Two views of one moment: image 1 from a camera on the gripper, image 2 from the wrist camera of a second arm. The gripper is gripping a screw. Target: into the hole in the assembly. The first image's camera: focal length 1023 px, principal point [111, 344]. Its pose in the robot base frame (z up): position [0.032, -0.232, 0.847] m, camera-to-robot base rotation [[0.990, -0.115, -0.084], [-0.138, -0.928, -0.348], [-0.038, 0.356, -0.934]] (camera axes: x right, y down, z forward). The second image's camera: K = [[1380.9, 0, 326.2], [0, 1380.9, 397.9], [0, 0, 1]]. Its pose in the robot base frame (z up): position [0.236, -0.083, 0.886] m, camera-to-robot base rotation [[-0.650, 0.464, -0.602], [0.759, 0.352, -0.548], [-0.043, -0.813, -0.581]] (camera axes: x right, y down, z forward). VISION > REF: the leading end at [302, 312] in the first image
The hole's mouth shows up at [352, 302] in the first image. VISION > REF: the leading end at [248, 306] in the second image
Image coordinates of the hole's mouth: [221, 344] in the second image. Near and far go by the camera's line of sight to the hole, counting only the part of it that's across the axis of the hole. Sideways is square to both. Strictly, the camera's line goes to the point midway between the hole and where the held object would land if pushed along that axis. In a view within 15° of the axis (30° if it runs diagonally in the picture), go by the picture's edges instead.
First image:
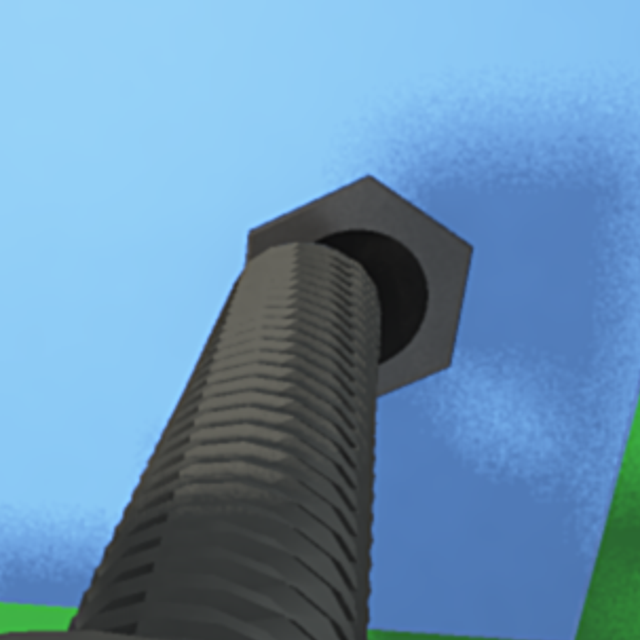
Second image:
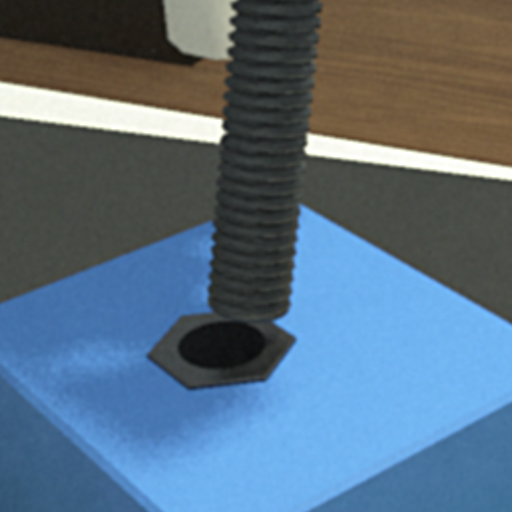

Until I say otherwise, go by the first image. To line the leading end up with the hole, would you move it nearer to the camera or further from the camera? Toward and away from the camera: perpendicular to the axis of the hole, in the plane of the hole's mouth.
further
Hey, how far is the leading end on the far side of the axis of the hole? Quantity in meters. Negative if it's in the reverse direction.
-0.0046
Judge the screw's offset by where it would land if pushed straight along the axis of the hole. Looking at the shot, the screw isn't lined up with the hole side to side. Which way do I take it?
Right
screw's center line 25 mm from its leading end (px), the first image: [283, 386]
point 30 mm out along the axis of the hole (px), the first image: [402, 388]
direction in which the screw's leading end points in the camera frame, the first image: [0.25, -0.35, 0.90]
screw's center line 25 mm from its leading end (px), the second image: [258, 204]
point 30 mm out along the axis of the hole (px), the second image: [209, 229]
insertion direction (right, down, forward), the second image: [0.04, 0.81, 0.58]
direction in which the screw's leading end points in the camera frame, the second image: [-0.11, 0.88, 0.45]
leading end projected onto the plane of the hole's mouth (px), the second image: [250, 332]
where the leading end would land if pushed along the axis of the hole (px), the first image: [295, 295]
